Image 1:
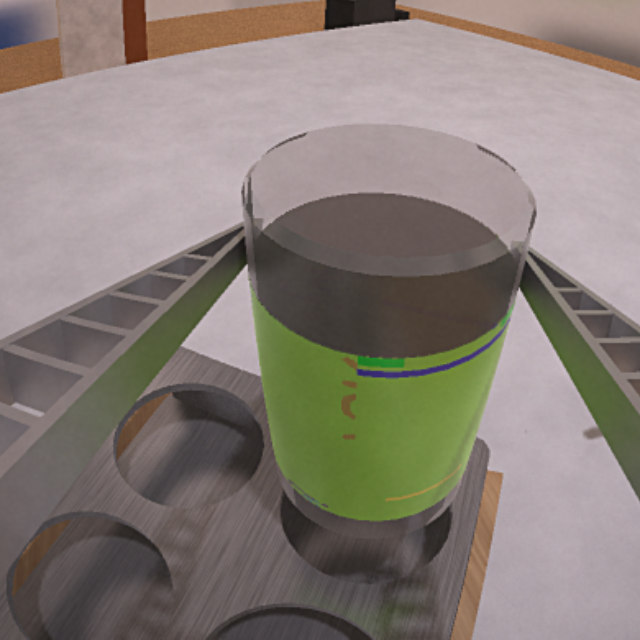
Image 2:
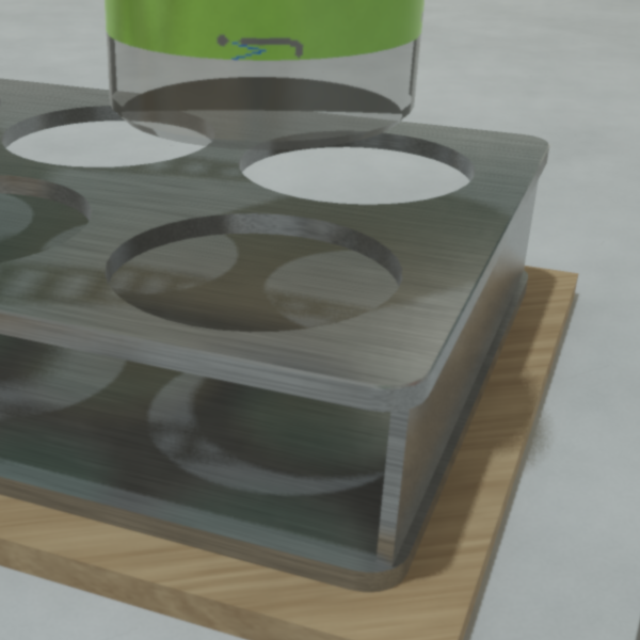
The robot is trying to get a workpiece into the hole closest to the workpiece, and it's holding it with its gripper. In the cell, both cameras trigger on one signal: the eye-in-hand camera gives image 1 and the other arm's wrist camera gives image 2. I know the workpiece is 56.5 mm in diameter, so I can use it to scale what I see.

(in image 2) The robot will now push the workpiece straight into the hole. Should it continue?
Yes. It's lined up and straight, so push it straight in.
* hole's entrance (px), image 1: (366, 507)
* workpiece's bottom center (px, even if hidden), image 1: (370, 460)
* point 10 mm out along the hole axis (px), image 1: (367, 494)
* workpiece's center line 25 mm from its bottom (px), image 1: (373, 414)
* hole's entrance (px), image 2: (253, 265)
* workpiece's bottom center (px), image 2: (260, 109)
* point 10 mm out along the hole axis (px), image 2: (253, 218)
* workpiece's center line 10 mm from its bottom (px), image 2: (262, 53)
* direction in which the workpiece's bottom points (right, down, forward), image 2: [0.00, 0.86, 0.51]
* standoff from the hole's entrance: 32 mm
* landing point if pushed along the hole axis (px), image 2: (257, 265)
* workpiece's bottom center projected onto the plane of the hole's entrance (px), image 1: (366, 504)
